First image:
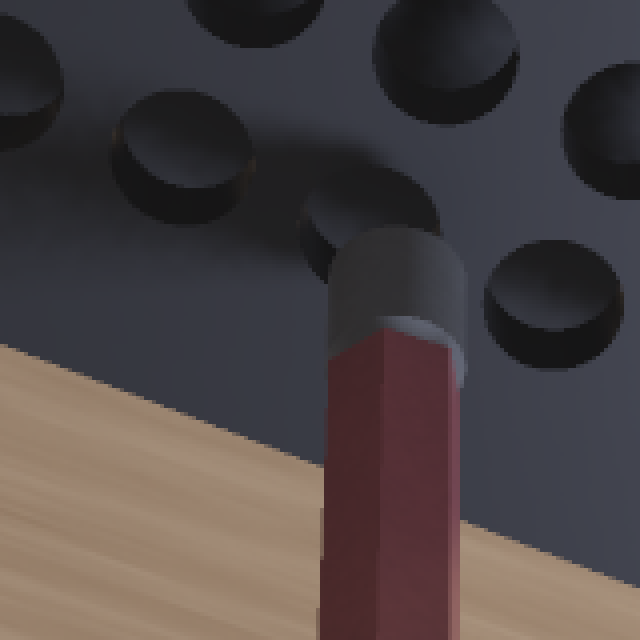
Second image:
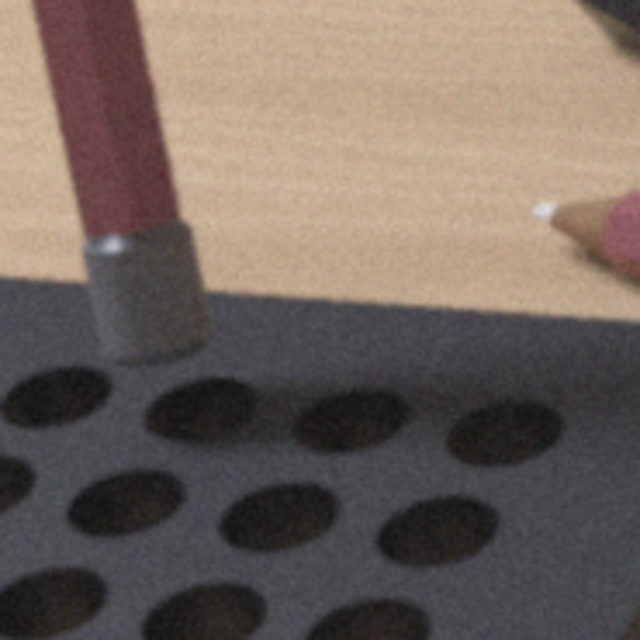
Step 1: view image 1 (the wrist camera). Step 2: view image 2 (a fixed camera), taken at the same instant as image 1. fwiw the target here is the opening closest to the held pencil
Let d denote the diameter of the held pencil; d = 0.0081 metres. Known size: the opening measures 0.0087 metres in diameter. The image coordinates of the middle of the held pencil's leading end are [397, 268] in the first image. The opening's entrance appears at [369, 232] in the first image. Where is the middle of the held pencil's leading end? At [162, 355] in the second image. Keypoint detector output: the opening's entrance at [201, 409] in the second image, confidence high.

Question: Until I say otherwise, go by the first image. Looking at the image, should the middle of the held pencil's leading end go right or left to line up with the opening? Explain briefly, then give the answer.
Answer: Leading end at [397, 268], opening at [369, 232]
Gap along the axis ≈ 4.8 mm
Pushed straight in, it lands at [400, 238]
Its miss has a component of 31.4 px right
Scale that way ≈ 16.53 px/mm
Offset = 31.4 / 16.53 = 1.9 mm
So: left
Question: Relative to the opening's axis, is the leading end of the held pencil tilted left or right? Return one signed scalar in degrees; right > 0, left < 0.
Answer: -4
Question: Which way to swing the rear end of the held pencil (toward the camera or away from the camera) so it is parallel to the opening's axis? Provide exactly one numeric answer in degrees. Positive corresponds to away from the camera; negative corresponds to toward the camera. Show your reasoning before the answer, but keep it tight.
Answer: If it were straight, the held pencil would be seen about 23° from end-on
It's seen about 40° from end-on
Its rear end leans 40 - 23 = 17° away from the camera, so its leading end points toward the camera
So: -17
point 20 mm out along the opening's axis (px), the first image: [352, 367]
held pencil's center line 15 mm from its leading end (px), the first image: [393, 441]
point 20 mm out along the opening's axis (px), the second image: [140, 171]
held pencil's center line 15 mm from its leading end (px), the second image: [118, 154]
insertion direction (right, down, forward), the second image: [0.12, 0.83, 0.55]
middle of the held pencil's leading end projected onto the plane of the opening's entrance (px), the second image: [176, 410]
